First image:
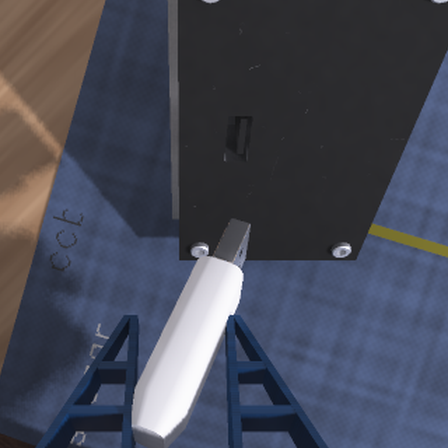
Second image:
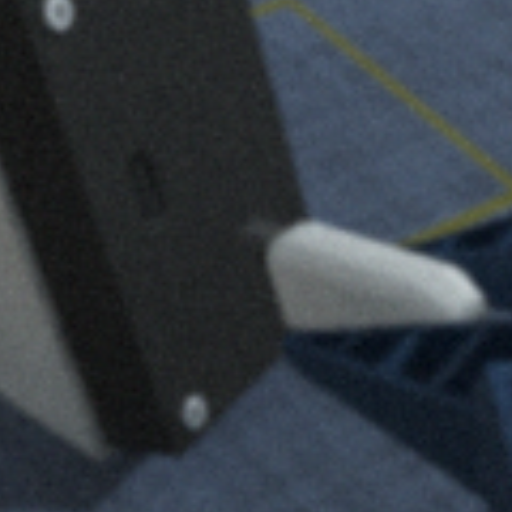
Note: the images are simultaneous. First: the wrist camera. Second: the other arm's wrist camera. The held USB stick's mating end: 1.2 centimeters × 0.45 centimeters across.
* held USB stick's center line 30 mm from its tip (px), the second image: (377, 303)
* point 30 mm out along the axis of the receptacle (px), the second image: (307, 190)
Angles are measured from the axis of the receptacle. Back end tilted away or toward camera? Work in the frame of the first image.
toward
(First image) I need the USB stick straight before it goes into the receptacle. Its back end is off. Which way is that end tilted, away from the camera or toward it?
Toward the camera.
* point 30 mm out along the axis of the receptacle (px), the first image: (245, 252)
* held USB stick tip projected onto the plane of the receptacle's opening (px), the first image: (235, 180)
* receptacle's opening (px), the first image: (238, 139)
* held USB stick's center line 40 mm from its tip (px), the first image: (167, 394)
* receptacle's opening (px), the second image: (148, 190)
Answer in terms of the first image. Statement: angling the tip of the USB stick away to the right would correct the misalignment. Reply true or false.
false
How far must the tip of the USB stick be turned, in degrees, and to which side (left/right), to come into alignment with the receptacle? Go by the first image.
22 degrees, left
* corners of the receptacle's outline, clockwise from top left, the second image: (126, 161), (145, 146), (169, 217), (150, 233)
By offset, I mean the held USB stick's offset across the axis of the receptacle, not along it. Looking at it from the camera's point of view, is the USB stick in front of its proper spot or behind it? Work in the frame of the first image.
behind
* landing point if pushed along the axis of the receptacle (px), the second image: (171, 255)
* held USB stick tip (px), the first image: (238, 238)
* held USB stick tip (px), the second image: (257, 259)
